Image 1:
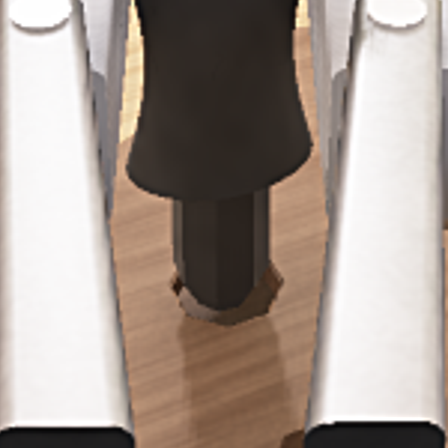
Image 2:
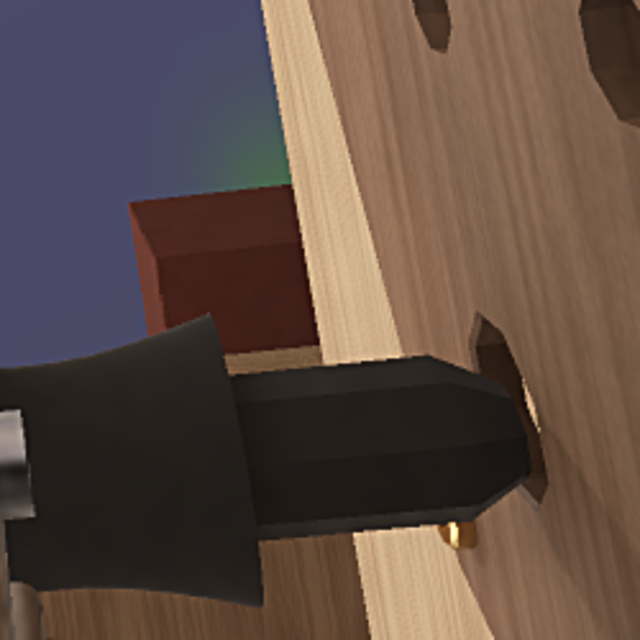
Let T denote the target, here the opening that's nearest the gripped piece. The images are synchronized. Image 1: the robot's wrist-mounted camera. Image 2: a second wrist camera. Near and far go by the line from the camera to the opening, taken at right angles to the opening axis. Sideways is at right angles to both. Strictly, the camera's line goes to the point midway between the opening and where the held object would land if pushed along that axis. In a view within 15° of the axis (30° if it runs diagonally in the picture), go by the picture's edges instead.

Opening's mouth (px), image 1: (226, 282)
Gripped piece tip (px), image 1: (221, 291)
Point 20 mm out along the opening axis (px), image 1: (226, 144)
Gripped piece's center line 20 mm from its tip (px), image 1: (220, 151)
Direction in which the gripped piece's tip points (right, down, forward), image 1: [-0.01, 0.85, 0.52]
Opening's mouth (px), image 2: (505, 408)
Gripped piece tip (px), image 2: (511, 430)
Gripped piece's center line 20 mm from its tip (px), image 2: (227, 457)
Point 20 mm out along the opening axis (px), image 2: (224, 435)
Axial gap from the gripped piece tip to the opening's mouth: 0.2 mm
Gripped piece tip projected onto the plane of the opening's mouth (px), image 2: (514, 430)
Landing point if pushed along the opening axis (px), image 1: (221, 292)

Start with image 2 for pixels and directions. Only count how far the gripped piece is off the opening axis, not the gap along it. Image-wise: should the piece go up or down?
Up

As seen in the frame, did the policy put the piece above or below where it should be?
Below

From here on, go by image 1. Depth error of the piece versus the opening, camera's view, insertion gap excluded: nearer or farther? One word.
nearer

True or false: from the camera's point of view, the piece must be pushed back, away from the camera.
True

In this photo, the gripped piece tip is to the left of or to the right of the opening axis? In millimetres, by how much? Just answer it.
0.6 mm left
